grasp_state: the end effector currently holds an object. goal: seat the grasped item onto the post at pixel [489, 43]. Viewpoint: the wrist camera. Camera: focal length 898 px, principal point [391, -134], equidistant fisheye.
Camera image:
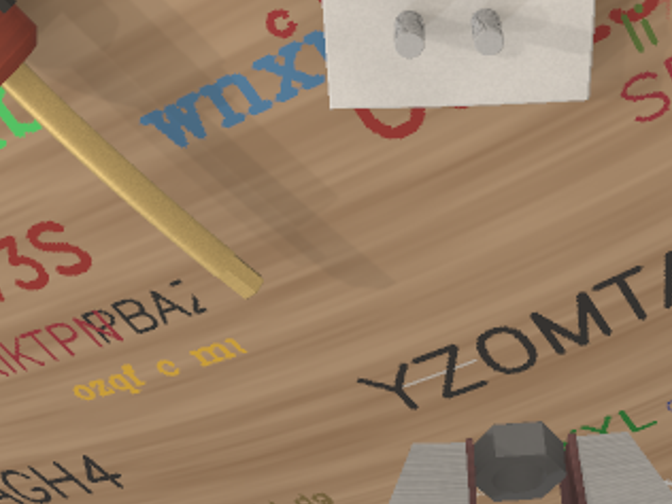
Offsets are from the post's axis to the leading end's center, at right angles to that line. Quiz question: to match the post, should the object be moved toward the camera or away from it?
Toward it

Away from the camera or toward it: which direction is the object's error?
Away from the camera.

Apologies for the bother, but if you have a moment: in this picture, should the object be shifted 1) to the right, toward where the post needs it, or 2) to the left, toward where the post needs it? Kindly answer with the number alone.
1

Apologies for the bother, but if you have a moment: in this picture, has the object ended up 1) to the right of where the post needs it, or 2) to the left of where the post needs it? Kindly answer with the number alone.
2
